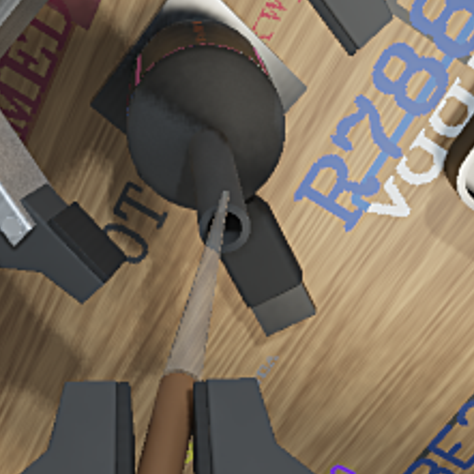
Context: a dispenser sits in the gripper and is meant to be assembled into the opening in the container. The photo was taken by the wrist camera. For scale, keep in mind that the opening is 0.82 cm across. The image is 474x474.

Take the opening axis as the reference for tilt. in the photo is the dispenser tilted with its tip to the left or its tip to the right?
right

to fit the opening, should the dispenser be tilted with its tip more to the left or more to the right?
left

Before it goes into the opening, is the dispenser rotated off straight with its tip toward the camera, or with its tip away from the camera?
It's rotated with its tip toward the camera.

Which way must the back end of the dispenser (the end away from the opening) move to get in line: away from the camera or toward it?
Toward it

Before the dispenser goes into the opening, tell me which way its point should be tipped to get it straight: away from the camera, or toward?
Away

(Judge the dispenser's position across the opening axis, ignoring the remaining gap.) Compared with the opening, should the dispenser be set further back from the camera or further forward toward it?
Further back

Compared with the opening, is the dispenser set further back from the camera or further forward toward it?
Further forward

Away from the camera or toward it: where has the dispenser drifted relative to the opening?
Toward it
